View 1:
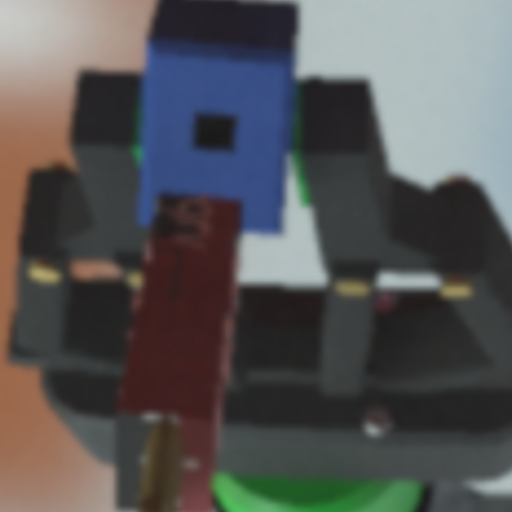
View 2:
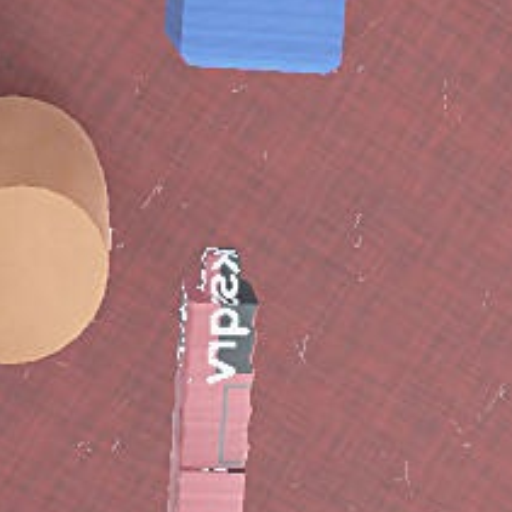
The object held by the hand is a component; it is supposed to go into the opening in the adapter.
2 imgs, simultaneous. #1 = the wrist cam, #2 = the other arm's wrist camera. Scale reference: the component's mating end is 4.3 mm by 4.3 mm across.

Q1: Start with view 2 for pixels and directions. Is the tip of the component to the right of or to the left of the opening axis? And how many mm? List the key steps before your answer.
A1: Tip at (222, 251), opening at (242, 54)
Gap along the axis ≈ 25.5 mm
Pushed straight in, it lands at (236, 50)
Its miss has a component of 6.8 px to the left
Scale that way ≈ 7.99 px/mm
Offset = 6.8 / 7.99 = 0.9 mm
=> left, 0.9 mm

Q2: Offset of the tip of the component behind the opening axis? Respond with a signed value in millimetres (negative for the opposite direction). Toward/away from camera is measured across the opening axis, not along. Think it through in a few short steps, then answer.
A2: View 2: tip at (222, 251), opening at (242, 54)
View 1: tip at (201, 210), opening at (214, 132)
Let g be the gap along the axis, d the offset away from view 2's camera, and s the offset to the right in view 2
s ≈ -0.9 mm
In view 2 it looks 24.9 mm out along the axis: 0.99 g - 0.11 d = 24.9
In view 1 it looks 8.2 mm out along the axis: 0.47 g - 0.86 d + 0.2 s = 8.2
Solving: g = 25.6 mm, d = 4.3 mm
=> 4.3
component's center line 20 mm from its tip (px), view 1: (185, 319)
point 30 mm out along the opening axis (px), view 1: (194, 268)
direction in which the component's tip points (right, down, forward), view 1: [-0.04, -0.32, 0.95]
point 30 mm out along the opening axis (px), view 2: (225, 299)
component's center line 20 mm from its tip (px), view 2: (210, 410)
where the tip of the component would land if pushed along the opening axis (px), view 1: (218, 99)

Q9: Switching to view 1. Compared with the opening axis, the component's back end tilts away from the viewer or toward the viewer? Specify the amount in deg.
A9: 0°
